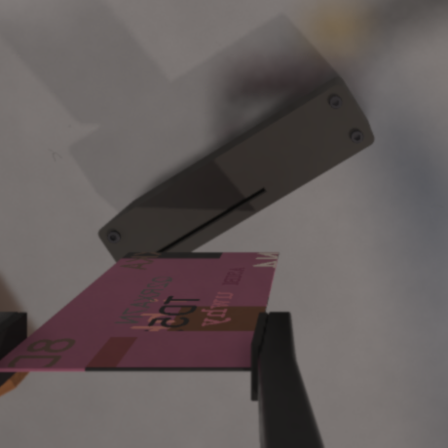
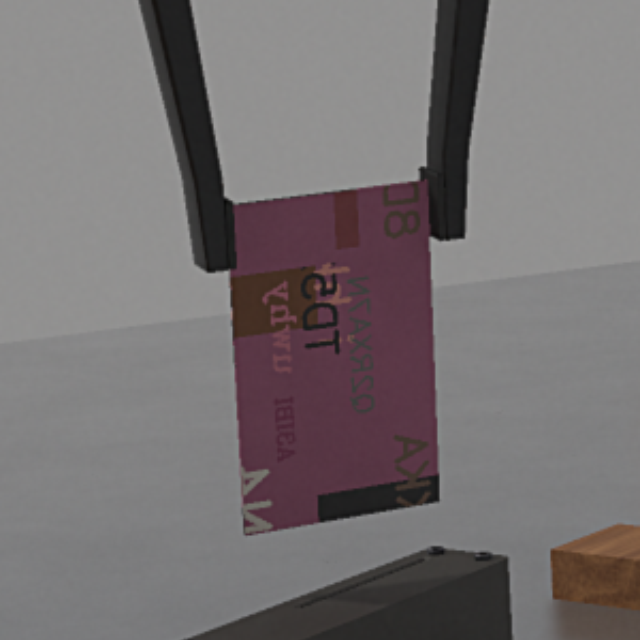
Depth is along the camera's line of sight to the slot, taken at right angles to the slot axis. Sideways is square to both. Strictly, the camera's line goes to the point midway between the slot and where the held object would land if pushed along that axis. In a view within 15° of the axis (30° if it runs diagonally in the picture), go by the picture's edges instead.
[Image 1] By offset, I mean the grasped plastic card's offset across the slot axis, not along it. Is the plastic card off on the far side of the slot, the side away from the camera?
Yes

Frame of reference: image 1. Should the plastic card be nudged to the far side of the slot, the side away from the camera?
No

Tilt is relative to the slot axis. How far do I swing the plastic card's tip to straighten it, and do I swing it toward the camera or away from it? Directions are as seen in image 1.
6.7°, toward the camera

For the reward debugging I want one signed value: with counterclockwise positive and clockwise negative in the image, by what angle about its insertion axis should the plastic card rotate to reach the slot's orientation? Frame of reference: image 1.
31.6°

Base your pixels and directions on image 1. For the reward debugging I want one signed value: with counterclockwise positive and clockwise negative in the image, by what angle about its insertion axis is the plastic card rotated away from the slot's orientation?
-31.6°

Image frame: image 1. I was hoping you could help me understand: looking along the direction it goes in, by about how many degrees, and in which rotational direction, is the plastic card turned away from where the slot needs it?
31.6° clockwise

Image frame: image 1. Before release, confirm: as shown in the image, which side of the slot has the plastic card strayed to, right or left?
Right
